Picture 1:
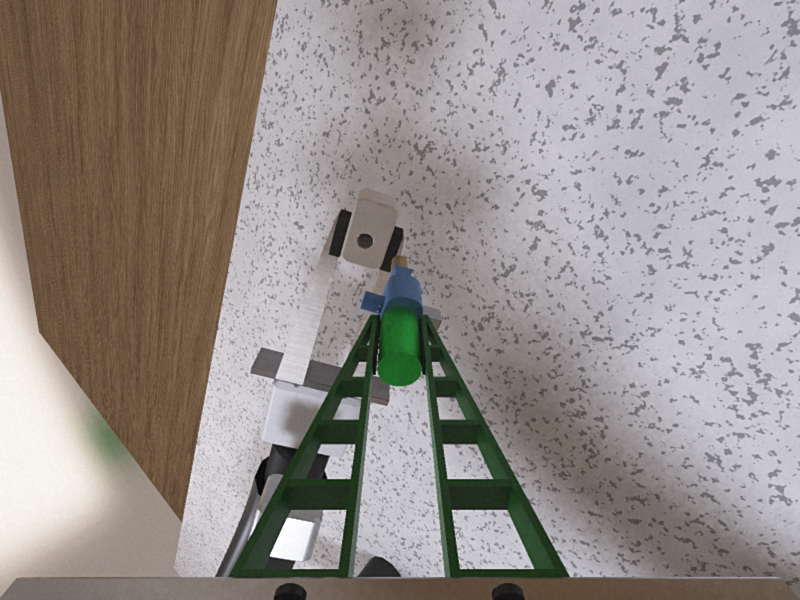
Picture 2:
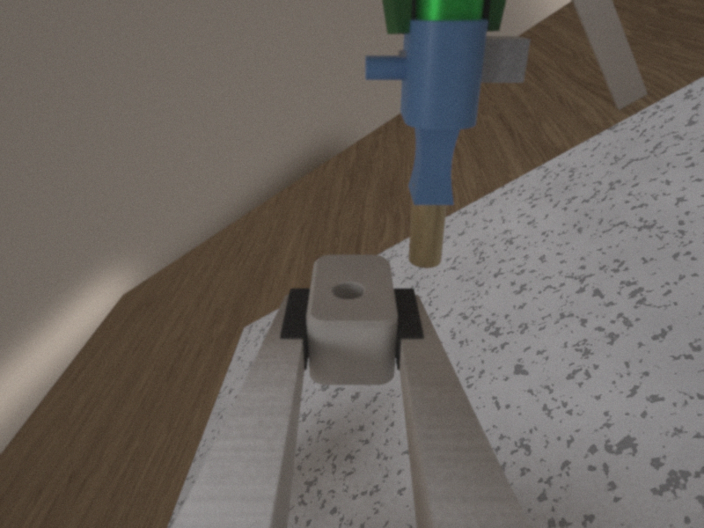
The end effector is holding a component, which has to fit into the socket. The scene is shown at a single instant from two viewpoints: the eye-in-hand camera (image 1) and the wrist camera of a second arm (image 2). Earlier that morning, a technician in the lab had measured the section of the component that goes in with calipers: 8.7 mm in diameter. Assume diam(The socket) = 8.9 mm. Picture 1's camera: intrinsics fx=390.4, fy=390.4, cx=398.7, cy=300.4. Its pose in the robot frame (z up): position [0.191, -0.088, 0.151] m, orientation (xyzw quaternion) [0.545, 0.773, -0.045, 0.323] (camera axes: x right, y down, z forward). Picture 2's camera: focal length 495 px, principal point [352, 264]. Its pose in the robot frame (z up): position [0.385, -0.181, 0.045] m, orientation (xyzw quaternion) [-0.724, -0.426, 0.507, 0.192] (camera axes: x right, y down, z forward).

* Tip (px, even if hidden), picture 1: [399, 262]
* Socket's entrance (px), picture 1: [365, 241]
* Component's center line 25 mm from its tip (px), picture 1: [399, 284]
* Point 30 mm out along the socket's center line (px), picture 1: [360, 264]
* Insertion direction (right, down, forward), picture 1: [0.00, -0.51, 0.86]
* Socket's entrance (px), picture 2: [348, 290]
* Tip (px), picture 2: [424, 260]
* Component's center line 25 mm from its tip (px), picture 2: [431, 170]
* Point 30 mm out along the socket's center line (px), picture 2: [347, 188]
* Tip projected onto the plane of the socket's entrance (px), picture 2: [422, 293]
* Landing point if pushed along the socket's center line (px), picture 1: [399, 254]
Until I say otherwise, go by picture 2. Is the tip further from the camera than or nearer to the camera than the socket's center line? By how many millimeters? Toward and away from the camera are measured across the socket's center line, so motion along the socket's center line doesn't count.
0 mm
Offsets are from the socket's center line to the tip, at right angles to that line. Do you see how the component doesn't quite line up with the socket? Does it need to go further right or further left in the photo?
It needs to go further left.
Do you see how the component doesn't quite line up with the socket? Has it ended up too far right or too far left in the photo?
It's ended up too far right.
